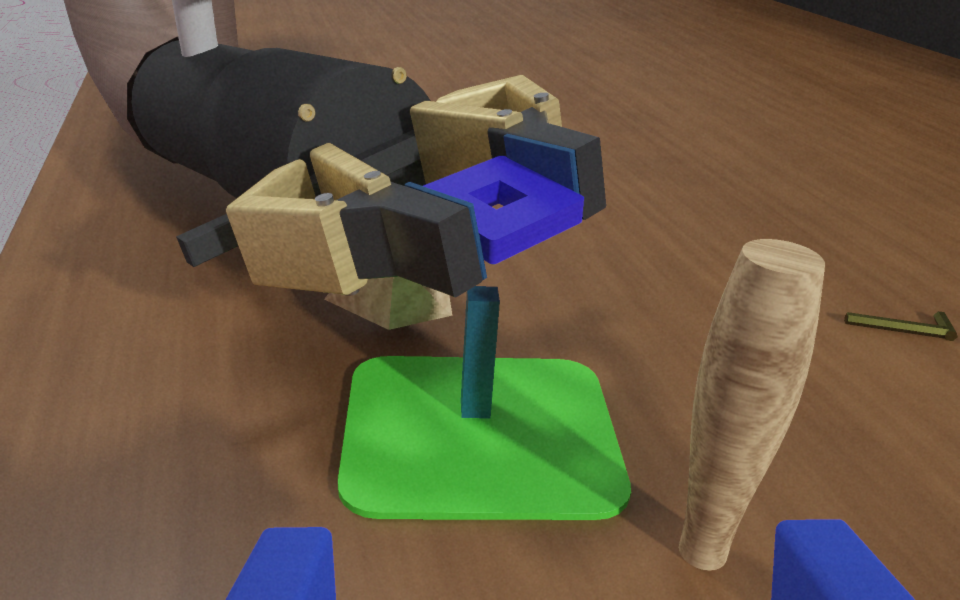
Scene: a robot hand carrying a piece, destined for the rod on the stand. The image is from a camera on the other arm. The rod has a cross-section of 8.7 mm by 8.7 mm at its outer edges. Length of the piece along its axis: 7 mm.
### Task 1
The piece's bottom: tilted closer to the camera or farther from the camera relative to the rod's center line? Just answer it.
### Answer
farther
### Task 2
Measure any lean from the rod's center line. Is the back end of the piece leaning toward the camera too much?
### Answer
Yes
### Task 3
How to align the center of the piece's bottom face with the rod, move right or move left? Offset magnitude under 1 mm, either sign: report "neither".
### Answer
left
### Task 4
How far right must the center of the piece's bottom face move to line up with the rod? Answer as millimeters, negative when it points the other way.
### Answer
-2
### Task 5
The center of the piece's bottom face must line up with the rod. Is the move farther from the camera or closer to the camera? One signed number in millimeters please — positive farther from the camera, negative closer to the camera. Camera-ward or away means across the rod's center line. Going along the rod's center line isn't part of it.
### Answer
-2
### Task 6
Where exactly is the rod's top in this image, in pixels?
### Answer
(483, 293)
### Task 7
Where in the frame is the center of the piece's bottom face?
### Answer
(497, 218)
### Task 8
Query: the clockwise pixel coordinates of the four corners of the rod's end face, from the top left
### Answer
(467, 285), (497, 286), (499, 301), (468, 301)
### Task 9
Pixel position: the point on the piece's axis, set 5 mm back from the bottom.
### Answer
(497, 202)
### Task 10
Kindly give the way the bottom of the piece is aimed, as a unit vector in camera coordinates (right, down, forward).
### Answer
[0.00, 0.80, 0.60]
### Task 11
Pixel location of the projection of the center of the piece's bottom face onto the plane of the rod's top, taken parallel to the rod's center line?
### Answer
(492, 291)
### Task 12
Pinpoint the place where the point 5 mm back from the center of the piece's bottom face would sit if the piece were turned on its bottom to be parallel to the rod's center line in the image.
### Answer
(498, 201)
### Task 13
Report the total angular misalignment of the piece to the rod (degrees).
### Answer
7
